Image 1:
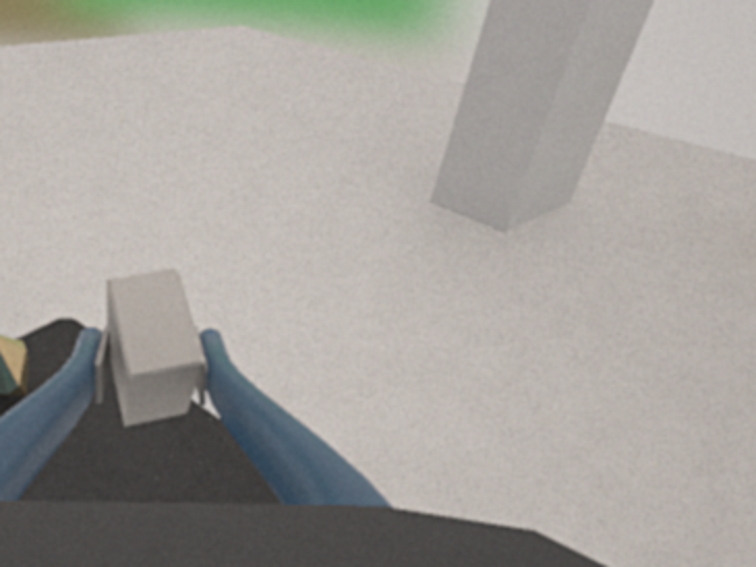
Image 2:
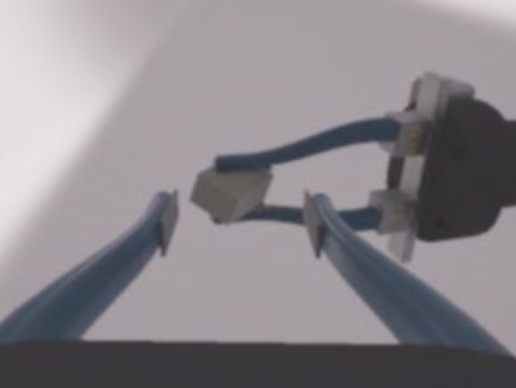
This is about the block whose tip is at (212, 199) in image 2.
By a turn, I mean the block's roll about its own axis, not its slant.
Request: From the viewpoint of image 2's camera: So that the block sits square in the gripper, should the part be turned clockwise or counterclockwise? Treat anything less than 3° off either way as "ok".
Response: counterclockwise

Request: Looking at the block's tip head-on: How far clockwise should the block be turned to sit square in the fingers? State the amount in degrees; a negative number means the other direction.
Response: -14

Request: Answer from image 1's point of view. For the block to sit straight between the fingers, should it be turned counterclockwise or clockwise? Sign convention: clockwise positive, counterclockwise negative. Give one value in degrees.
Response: 14
